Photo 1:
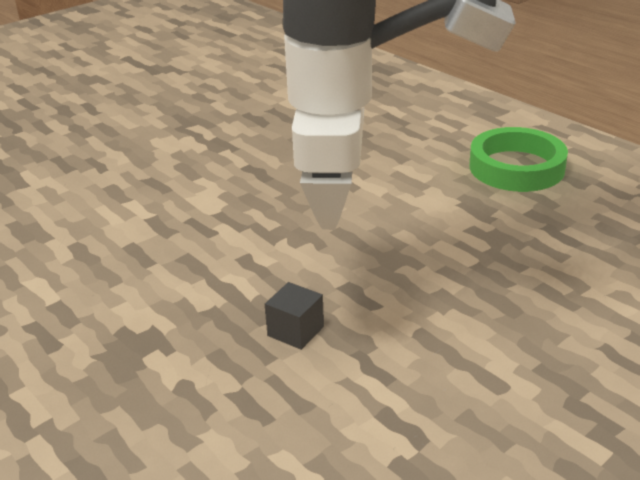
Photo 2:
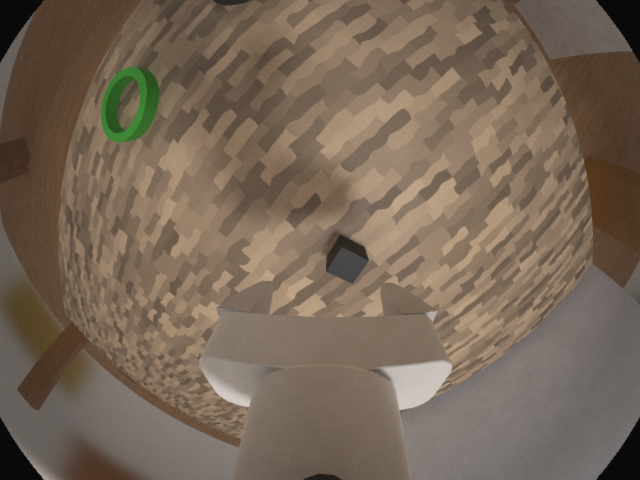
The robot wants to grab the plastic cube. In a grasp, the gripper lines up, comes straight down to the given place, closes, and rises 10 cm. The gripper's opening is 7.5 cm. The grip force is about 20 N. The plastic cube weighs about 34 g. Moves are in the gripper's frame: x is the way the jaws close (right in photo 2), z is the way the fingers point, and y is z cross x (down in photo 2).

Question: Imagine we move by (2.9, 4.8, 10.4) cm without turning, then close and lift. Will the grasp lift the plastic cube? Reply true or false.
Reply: true
